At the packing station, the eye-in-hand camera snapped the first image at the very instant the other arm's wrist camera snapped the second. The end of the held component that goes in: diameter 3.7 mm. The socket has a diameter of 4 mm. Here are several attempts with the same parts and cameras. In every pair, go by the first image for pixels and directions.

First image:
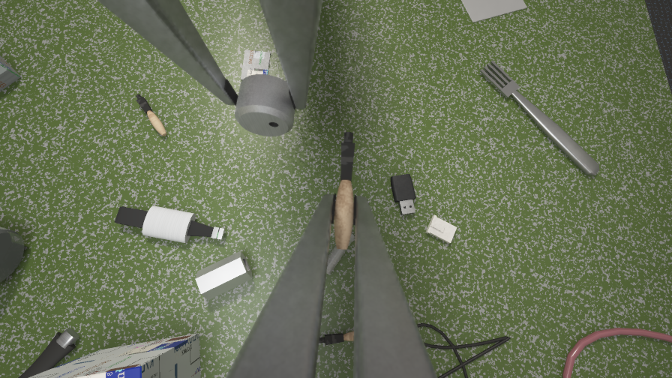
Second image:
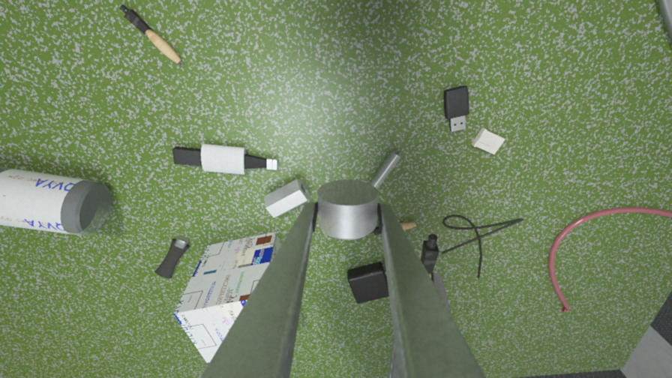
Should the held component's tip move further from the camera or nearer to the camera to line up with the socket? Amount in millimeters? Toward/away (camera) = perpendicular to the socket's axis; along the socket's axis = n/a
further, 5.5 mm
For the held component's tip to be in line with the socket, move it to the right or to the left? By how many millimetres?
left, 30.6 mm

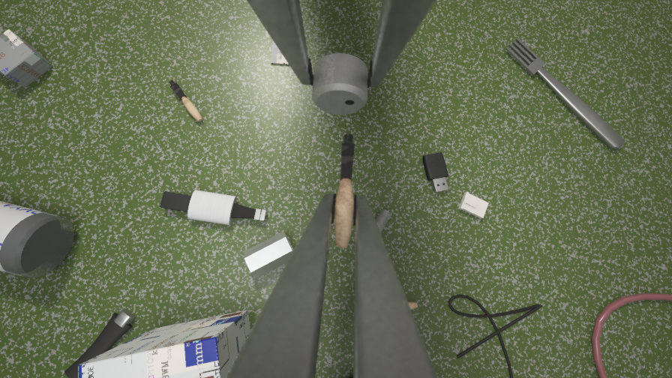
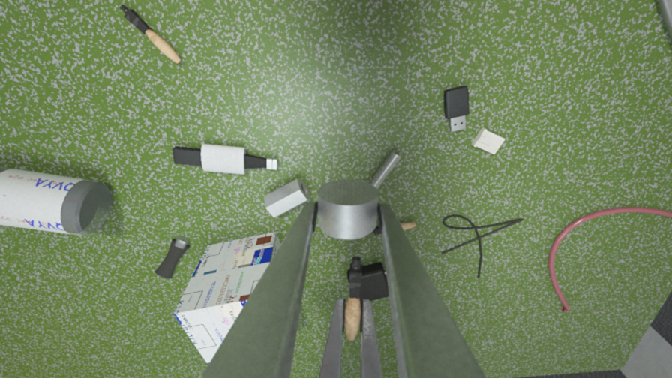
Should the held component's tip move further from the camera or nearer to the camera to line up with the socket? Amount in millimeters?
0.0 mm
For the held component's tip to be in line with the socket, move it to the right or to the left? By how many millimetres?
0.0 mm

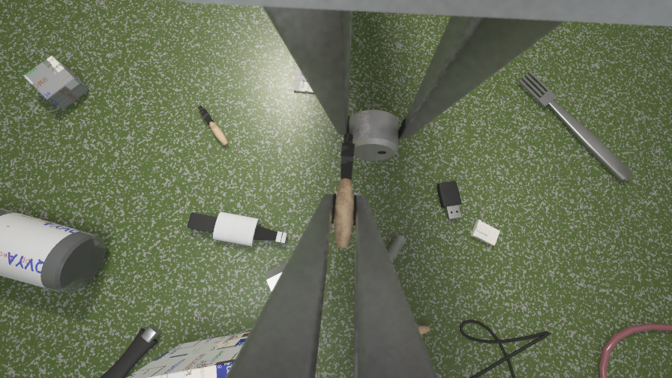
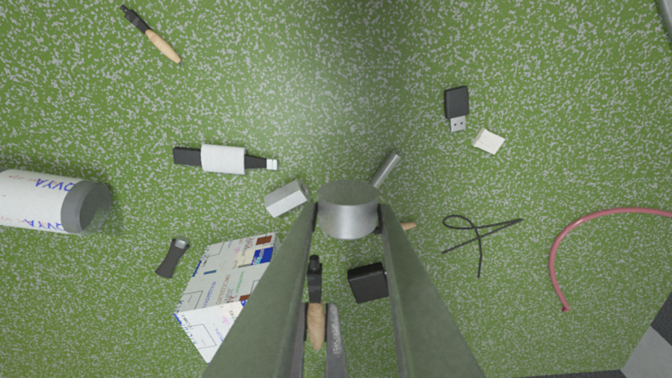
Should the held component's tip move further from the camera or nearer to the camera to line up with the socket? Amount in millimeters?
further, 19.8 mm
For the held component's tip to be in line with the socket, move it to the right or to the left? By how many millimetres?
right, 14.9 mm
